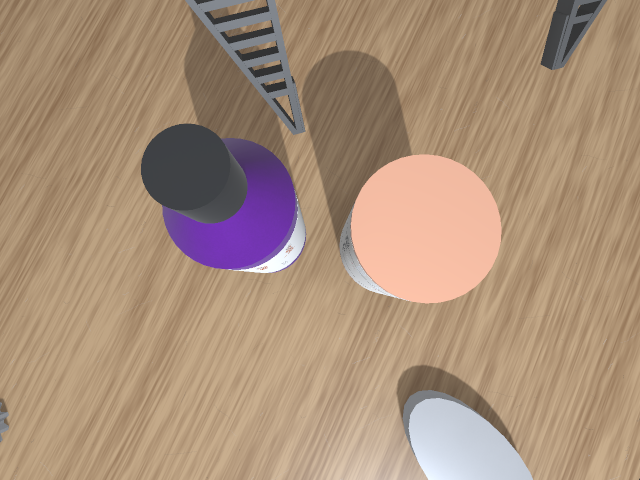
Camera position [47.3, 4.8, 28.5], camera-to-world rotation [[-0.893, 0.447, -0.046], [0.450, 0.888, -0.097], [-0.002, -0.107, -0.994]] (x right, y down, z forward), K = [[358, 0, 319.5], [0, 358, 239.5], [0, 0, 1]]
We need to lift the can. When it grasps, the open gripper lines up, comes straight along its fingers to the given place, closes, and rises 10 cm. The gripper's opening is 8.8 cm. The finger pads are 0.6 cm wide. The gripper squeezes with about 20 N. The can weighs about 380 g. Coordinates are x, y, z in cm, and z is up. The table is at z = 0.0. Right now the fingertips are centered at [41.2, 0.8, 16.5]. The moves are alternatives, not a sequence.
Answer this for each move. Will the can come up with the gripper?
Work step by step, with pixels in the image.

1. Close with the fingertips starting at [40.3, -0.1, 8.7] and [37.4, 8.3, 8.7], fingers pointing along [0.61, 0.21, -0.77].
Open fingertips: [392, 146] and [509, 253]
Their height above the table: 8.7 cm
Way in: clear.
The fingers overlap it by 1.7 cm from their tips.
They meet a corner or a slope.
That's too steep for friction to hold.
Answer: No

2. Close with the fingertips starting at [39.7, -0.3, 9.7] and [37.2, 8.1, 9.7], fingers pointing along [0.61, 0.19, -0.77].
Open fingertips: [403, 131] and [522, 248]
Their height above the table: 9.7 cm
Way in: clear.
The fingers overlap it by 1.0 cm from their tips.
They meet a corner or a slope.
That's too steep for friction to hold.
Answer: No
